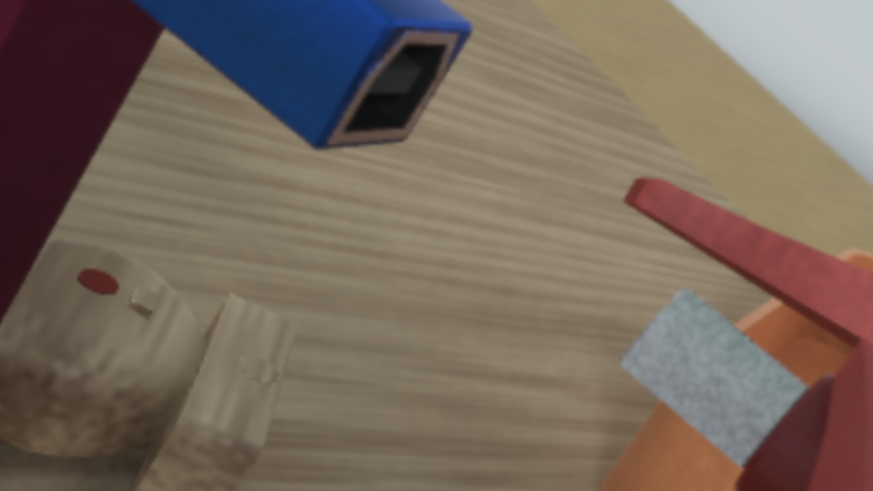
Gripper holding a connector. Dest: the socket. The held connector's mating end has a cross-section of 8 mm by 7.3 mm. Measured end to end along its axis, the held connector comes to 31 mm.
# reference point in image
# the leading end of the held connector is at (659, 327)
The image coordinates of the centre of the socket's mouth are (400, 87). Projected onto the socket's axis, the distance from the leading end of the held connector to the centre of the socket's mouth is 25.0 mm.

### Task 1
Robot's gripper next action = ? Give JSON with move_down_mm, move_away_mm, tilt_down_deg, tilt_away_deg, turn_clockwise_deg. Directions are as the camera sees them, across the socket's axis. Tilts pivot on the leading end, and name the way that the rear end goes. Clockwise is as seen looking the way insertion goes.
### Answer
{"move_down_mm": -2.0, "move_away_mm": -6.9, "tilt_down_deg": -2, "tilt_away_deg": 1, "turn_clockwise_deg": -18}

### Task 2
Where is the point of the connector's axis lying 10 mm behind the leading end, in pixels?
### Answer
(761, 413)

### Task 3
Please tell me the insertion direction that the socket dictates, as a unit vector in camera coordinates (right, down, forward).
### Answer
[-0.79, -0.60, 0.16]

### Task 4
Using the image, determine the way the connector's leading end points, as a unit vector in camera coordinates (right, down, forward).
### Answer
[-0.77, -0.61, 0.18]

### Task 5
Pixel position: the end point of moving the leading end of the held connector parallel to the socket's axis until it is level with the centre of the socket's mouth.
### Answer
(412, 131)
